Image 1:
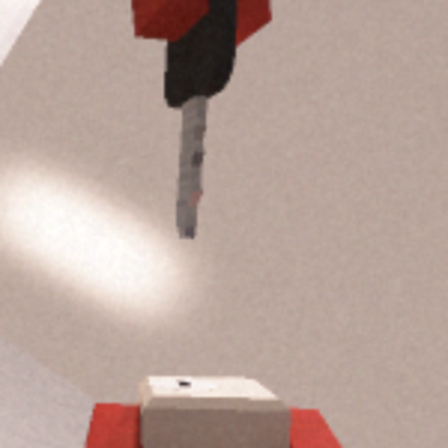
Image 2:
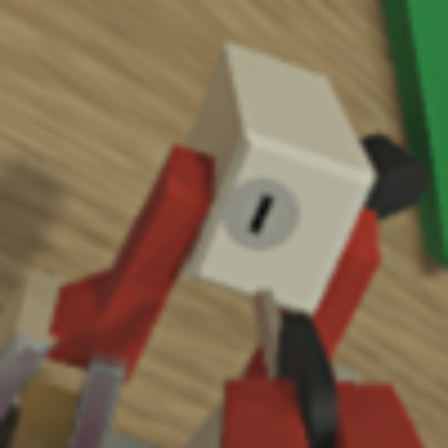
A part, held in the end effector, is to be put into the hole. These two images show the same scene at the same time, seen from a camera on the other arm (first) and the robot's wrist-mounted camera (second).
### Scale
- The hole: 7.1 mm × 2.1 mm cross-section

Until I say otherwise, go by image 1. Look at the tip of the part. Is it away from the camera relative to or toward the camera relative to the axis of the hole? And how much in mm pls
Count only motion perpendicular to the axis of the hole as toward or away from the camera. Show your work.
Image 1: tip at [186, 238], hole at [184, 384]
Image 2: tip at [260, 300], hole at [260, 214]
Let g be the gap along the axis, d the offset away from image 1's camera, and s the offset to the right in image 1
s ≈ -0.3 mm
In image 1 it looks 24.3 mm out along the axis: 0.99 g + 0.13 d = 24.3
In image 2 it looks 12.2 mm out along the axis: 0.38 g - 0.73 d + 0.56 s = 12.2
Solving: g = 25.1 mm, d = -3.9 mm
Final answer: toward, 3.9 mm

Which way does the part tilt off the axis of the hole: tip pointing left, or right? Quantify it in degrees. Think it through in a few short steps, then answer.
Tip at [186, 238]
30 mm back along its center line: [197, 67]
If it were straight, that would be at [189, 64]
The difference has a component of 8.0 px right
At about 5.88 px/mm, that's 8.0 / 5.88 = 1.4 mm
Its tail end leans asin(1.4 / 30) = 3° that way, so its tip points left
Final answer: left, 3 degrees

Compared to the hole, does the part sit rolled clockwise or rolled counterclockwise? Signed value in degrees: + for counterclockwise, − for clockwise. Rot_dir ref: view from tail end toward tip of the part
18
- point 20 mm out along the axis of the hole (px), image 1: [188, 269]
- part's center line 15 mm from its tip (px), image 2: [274, 348]
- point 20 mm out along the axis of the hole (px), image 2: [271, 265]
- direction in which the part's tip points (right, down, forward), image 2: [-0.03, -0.43, 0.90]
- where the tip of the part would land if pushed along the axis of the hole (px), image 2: [248, 233]
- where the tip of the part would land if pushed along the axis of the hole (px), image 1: [182, 387]

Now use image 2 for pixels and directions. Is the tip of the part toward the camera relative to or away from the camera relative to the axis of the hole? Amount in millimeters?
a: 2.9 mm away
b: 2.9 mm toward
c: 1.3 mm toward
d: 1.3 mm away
a

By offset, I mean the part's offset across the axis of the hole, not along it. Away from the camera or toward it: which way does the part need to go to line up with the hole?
toward
